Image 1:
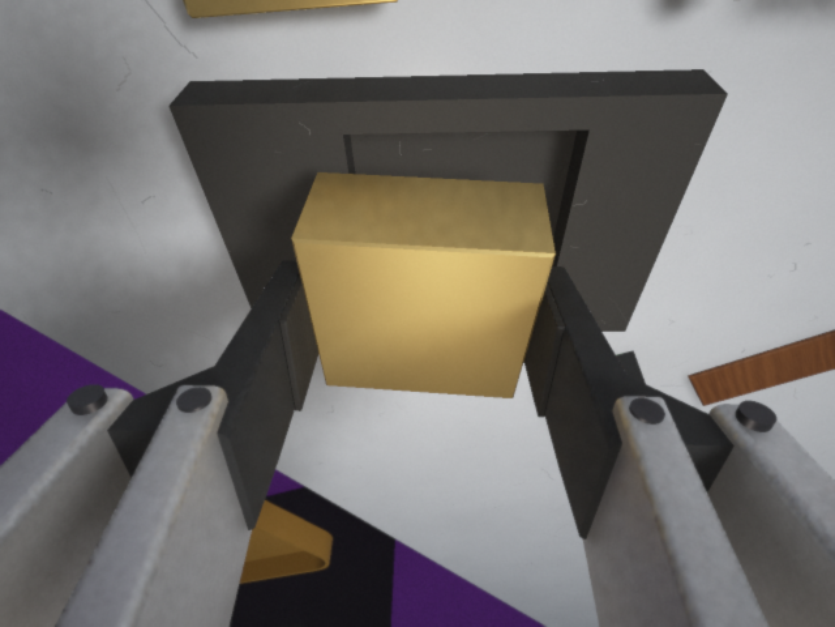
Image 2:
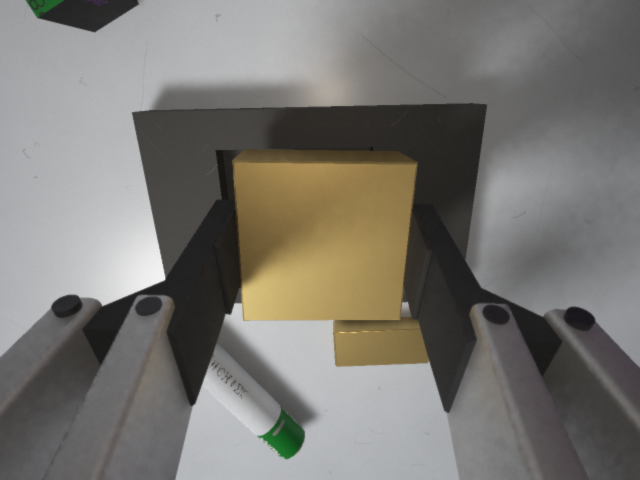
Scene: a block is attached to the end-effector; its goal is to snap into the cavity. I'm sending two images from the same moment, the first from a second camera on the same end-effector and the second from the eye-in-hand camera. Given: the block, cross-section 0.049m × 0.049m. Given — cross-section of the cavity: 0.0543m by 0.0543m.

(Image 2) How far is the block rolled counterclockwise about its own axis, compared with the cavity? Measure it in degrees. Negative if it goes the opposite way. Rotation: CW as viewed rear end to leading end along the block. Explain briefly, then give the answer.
Across its leading end, its midline runs from (251, 221) to (389, 222)
Matched to the cavity, that would run from (251, 224) to (389, 219)
So it's rolled about 2° clockwise
So: -2
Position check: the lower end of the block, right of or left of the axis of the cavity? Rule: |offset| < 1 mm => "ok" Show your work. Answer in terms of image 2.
Leading end at (320, 222), cavity at (297, 223)
Gap along the axis ≈ 7.9 mm
Pushed straight in, it lands at (321, 214)
Its miss has a component of 22.3 px right
Scale that way ≈ 2.71 px/mm
Offset = 22.3 / 2.71 = 8.2 mm
So: Right
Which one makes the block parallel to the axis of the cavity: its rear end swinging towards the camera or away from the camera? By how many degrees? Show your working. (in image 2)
Leading end at (320, 222)
20 mm back along its center line: (323, 243)
If it were straight, that would be at (319, 244)
The difference has a component of 1.8 px towards the camera
At about 3.12 px/mm, that's 1.8 / 3.12 = 0.6 mm
Its rear end leans asin(0.6 / 20) = 2° that way, so its leading end points away from the camera
So: 2° away
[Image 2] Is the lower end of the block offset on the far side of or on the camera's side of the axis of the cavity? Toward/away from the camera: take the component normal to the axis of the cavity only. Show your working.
Image 2: leading end at (320, 222), cavity at (297, 223)
Image 1: leading end at (426, 261), cavity at (460, 231)
Let g be the gap along the axis, d the offset away from image 2's camera, and s the offset to the right in image 2
s ≈ 8.2 mm
In image 2 it looks -2.2 mm out along the axis: 0.34 g + 0.94 d - 0.08 s = -2.2
In image 1 it looks 6.6 mm out along the axis: 0.61 g - 0.77 d - 0.2 s = 6.6
Solving: g = 7.9 mm, d = -4.5 mm
So: Camera's side
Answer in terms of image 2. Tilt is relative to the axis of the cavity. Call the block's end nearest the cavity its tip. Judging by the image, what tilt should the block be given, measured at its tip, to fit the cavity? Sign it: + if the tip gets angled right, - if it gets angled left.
3°
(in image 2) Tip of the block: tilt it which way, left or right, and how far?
3° to the right
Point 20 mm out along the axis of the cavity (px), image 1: (464, 284)
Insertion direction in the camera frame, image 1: [0.02, -0.73, 0.69]
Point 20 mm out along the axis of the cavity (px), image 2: (292, 244)
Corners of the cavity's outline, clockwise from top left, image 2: (215, 150), (373, 147), (368, 286), (232, 288)
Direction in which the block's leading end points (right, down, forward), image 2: [-0.04, -0.36, 0.93]
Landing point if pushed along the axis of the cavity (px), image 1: (427, 241)
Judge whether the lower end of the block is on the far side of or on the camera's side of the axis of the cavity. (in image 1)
Far side
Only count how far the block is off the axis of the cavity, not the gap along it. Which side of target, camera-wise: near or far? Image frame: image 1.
Far.
